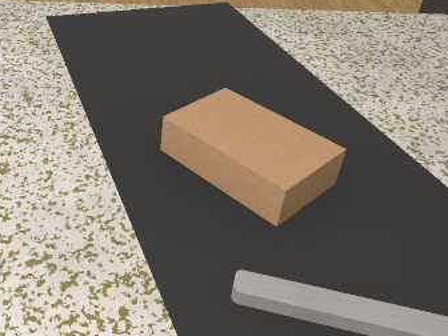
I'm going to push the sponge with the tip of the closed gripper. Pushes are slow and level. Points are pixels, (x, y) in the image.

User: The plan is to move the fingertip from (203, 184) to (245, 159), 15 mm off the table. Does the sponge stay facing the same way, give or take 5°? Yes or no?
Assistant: No
